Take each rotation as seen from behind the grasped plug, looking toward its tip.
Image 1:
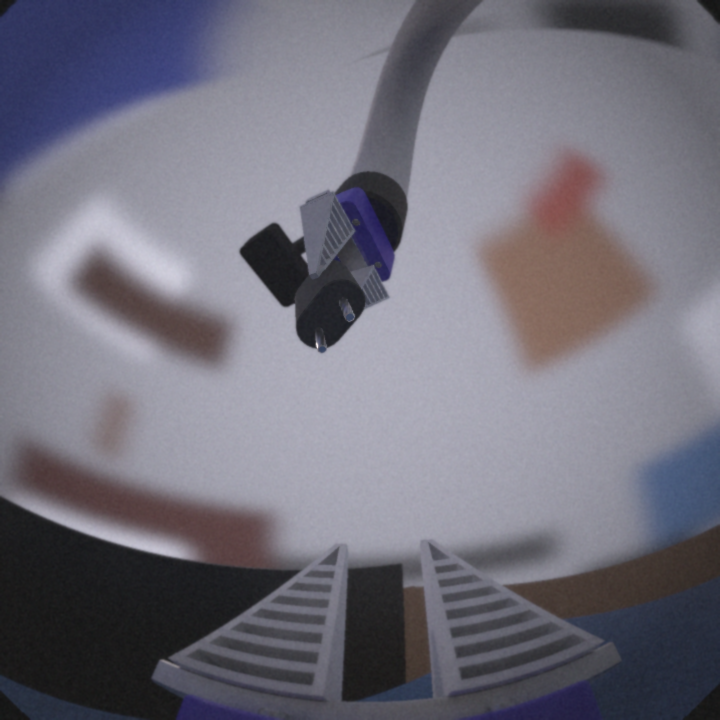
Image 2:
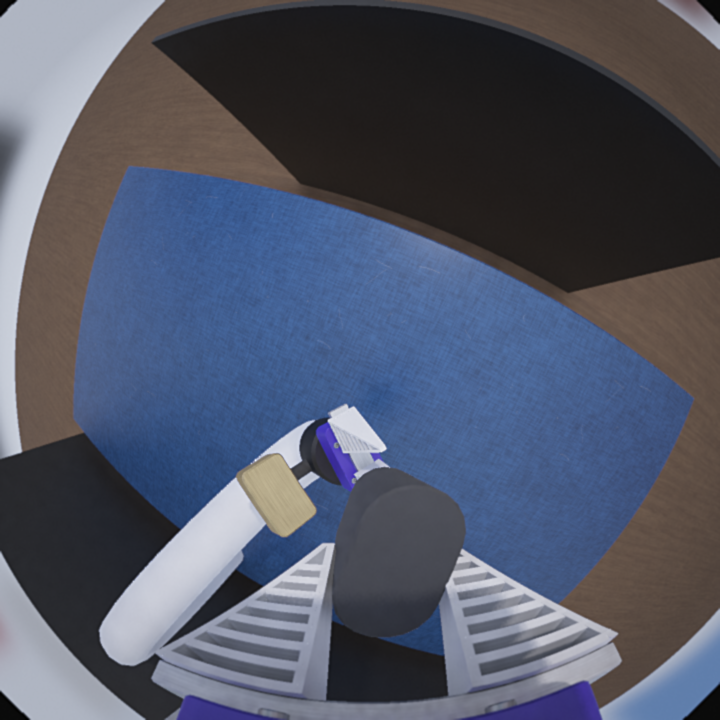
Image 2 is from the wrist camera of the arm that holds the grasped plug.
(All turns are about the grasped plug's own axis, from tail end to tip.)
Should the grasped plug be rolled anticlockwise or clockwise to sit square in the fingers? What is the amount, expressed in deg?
anticlockwise, 20.7 degrees
